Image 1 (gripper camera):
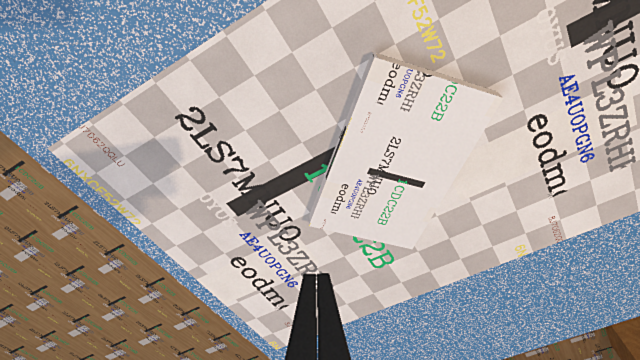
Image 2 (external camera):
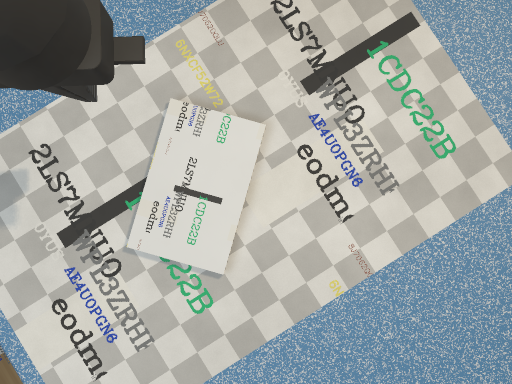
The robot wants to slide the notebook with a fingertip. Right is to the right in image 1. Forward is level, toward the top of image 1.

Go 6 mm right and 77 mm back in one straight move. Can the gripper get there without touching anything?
Yes
